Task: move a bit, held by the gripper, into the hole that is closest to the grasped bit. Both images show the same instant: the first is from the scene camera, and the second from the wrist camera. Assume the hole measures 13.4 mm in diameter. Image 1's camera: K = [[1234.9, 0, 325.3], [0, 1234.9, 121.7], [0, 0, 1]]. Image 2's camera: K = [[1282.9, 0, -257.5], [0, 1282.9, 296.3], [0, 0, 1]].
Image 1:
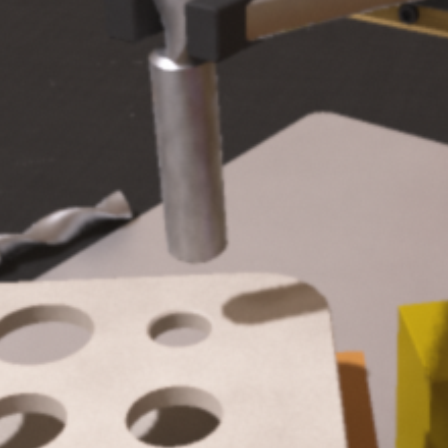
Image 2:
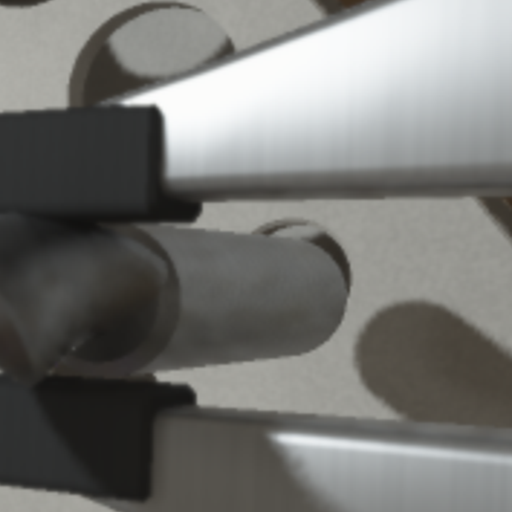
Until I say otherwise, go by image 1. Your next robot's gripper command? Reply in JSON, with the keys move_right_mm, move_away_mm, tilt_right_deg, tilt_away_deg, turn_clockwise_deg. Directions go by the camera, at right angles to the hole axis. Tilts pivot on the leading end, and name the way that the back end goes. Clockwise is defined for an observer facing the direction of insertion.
{"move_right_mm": -4.6, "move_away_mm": -2.0, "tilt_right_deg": 1, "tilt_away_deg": 2, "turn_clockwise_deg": 0}
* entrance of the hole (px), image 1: [180, 327]
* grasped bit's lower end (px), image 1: [197, 249]
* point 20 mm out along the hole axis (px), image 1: [175, 246]
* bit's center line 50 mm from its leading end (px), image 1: [179, 30]
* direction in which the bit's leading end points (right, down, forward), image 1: [0.02, 0.89, 0.46]
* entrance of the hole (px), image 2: [290, 278]
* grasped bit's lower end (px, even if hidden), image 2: [287, 297]
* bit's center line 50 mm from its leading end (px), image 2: [74, 299]
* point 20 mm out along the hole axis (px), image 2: [237, 275]
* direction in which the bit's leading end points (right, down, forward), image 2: [0.65, 0.00, 0.76]
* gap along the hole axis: 17.6 mm
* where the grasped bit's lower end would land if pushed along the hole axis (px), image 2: [330, 298]
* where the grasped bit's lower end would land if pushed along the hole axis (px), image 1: [202, 320]
